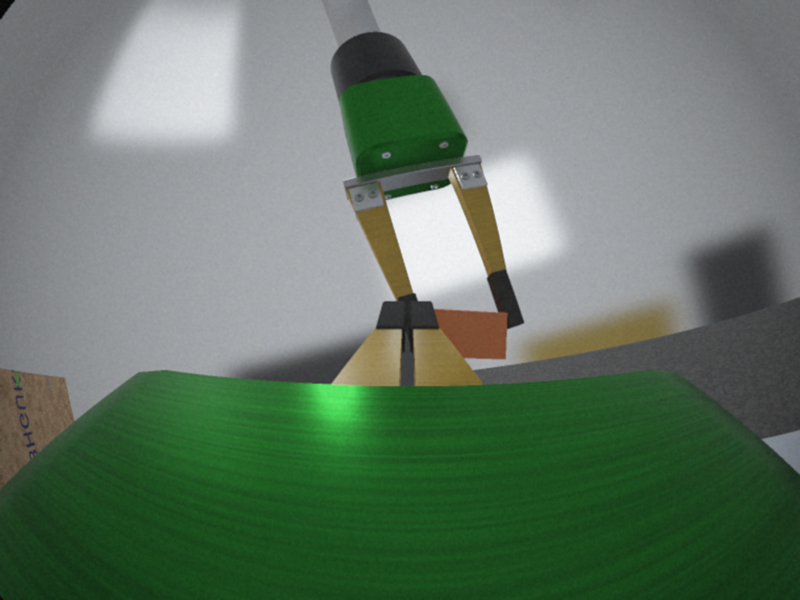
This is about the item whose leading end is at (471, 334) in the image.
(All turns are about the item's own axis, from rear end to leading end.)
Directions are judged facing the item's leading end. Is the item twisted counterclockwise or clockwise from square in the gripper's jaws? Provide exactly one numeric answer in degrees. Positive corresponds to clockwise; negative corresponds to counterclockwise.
+19

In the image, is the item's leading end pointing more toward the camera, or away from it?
Toward
